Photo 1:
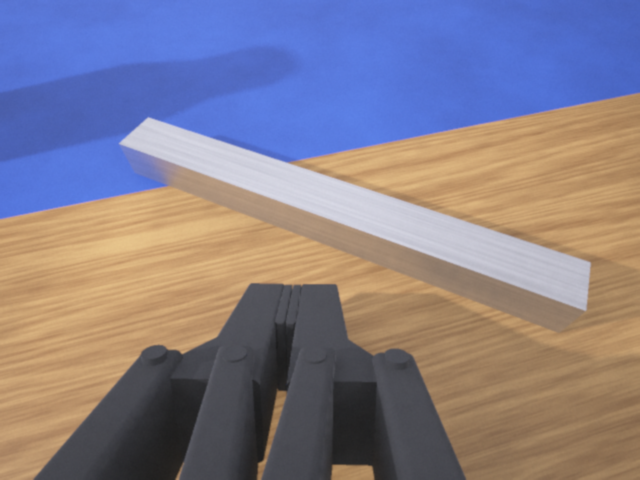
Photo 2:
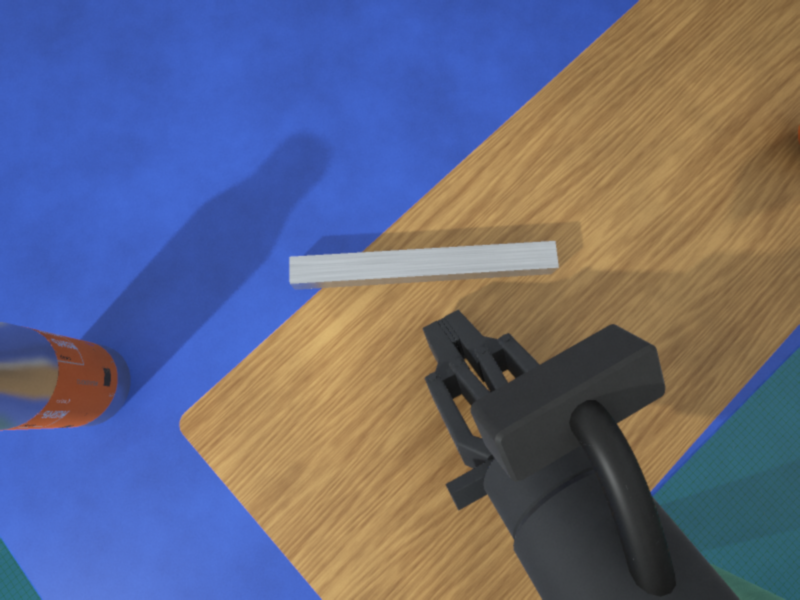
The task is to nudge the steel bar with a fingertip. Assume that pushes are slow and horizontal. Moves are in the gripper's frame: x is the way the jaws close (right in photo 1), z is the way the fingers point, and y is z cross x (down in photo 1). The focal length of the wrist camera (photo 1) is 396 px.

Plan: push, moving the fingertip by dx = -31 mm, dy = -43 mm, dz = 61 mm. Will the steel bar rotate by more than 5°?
Yes.
